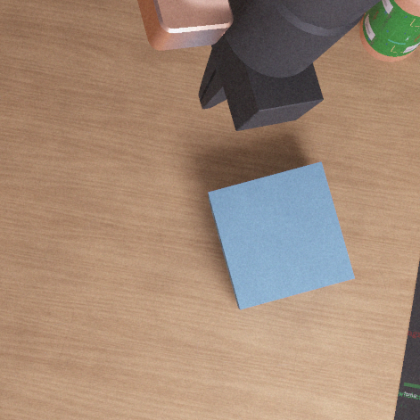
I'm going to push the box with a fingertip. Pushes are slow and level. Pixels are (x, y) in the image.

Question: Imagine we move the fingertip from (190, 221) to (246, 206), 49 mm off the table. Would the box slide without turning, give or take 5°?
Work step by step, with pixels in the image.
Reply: In the image, it goes mostly right.
The center of mass is at (278, 237).
The push's line passes above the center of mass.
Pushing right, above the center of mass, turns it clockwise.
Answer: No
